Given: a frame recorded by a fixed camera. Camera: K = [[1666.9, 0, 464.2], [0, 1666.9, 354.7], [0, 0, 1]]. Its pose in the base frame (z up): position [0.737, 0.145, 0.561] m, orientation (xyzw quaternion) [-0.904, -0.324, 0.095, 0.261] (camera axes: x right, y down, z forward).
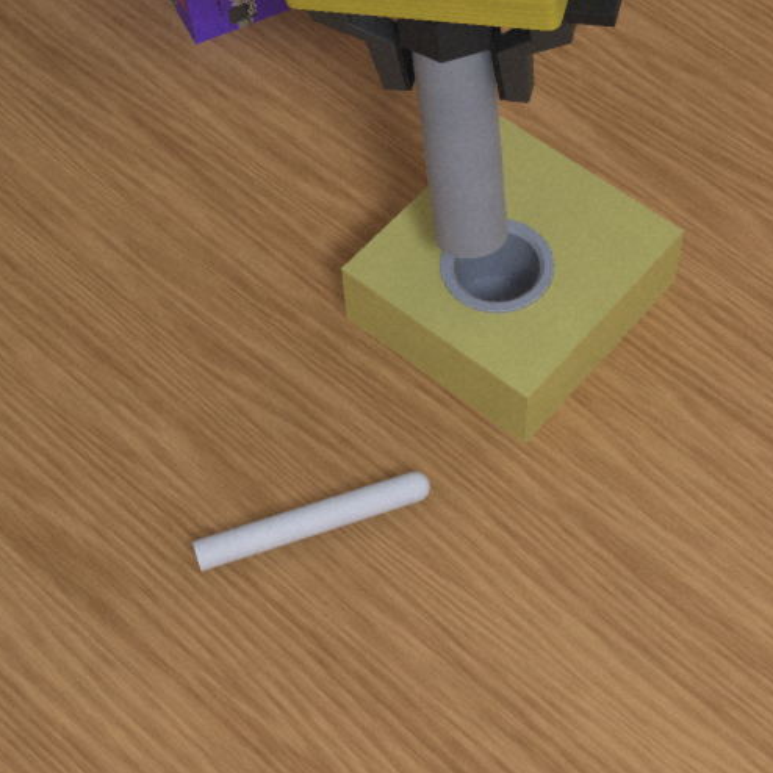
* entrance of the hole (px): (496, 263)
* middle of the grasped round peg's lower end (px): (471, 233)
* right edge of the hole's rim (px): (540, 263)
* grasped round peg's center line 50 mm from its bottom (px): (460, 126)
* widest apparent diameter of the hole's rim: 86 px
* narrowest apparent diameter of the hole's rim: 70 px
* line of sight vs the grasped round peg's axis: 49°
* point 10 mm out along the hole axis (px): (497, 248)
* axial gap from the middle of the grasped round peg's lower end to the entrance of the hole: 22.2 mm
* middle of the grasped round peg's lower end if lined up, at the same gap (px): (497, 229)
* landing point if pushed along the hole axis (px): (471, 268)
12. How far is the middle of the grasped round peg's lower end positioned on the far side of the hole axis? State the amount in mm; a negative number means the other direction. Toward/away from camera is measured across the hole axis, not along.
-2.4
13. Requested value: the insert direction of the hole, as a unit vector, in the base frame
[0.00, 0.00, -1.00]
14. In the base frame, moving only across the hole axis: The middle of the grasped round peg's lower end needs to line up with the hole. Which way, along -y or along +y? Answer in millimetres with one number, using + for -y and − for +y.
-8.0
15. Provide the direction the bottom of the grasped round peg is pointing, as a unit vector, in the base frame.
[0.20, -0.12, -0.97]
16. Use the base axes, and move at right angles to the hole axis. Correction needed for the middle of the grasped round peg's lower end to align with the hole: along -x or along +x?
+x
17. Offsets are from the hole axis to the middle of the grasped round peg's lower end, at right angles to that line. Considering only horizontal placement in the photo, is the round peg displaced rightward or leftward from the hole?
It's displaced leftward.
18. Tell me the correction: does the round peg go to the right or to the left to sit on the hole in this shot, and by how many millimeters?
To the right, 9.9 millimeters
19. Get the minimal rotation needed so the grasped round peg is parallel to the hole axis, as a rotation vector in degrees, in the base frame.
[7, 12, 0]
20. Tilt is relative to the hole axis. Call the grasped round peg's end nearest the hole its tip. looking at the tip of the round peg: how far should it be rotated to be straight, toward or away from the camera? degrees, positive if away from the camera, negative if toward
+13°
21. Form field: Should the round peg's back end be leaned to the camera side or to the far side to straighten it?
The back end should be leaned 13° to the camera side.
